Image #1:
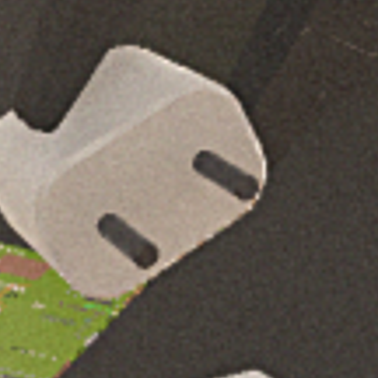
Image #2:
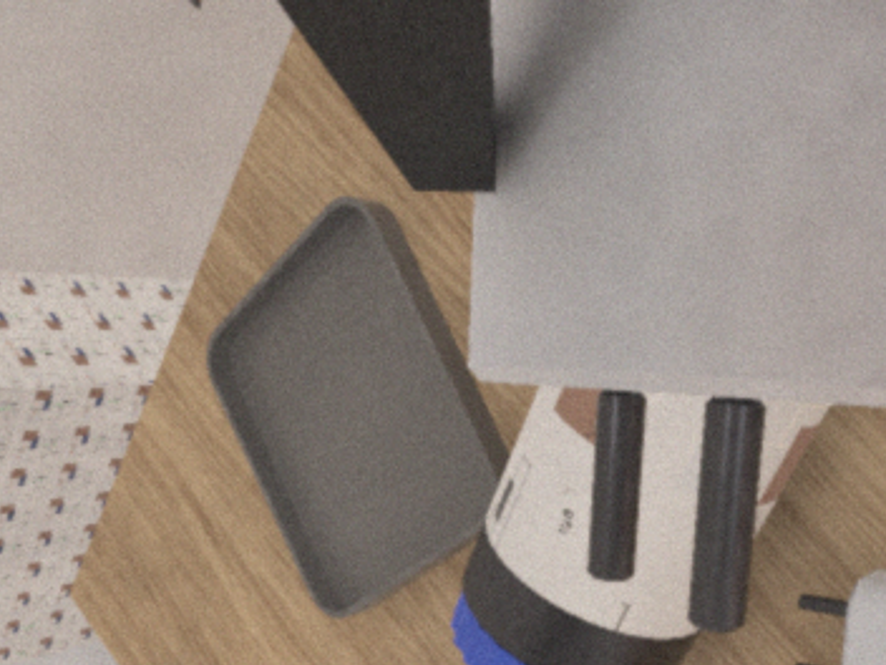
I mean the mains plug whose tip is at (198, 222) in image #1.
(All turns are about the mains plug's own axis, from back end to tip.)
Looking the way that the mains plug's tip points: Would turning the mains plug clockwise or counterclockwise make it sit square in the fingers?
clockwise
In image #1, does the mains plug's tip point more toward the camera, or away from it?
toward
